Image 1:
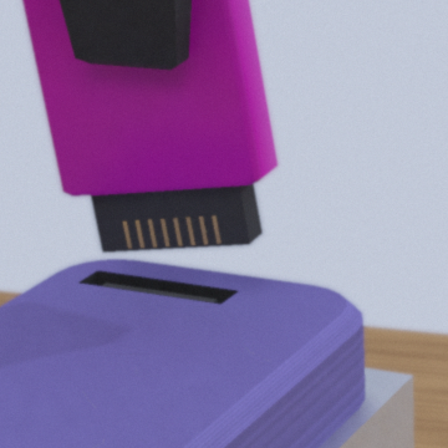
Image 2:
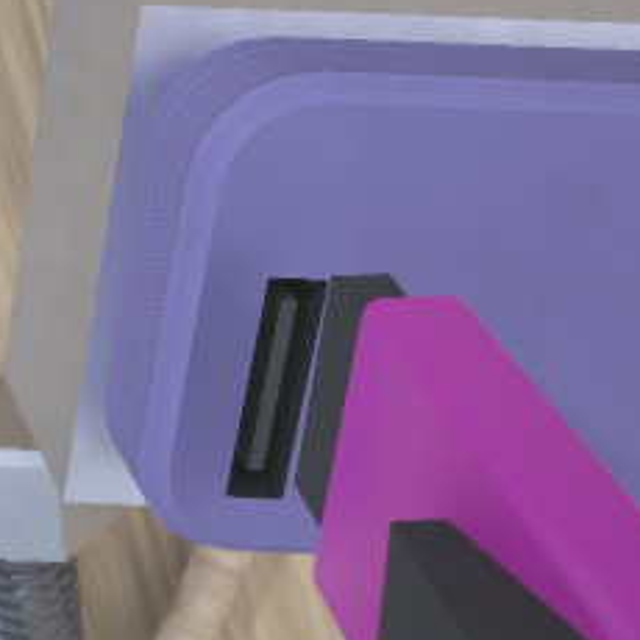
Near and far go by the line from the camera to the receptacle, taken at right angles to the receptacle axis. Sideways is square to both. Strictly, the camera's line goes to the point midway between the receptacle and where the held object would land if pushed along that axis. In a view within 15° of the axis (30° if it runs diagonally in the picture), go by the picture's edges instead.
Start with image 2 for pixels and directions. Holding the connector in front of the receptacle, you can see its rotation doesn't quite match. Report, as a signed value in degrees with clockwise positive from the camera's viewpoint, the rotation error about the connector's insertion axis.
-6 degrees
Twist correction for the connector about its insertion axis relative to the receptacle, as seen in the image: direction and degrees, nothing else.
clockwise 6°
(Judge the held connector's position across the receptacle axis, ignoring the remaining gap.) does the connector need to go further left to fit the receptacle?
yes
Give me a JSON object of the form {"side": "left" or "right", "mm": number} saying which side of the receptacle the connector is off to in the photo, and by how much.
{"side": "right", "mm": 4}
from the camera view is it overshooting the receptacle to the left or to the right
to the right
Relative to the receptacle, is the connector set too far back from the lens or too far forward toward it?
Too far forward toward the lens, 2 mm.
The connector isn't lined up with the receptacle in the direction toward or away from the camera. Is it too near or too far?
Too near
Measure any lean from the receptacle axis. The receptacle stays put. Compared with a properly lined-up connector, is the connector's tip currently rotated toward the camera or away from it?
The tip is rotated 6° toward the camera.
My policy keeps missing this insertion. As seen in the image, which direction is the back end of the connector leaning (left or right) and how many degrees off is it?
Left, 5 degrees
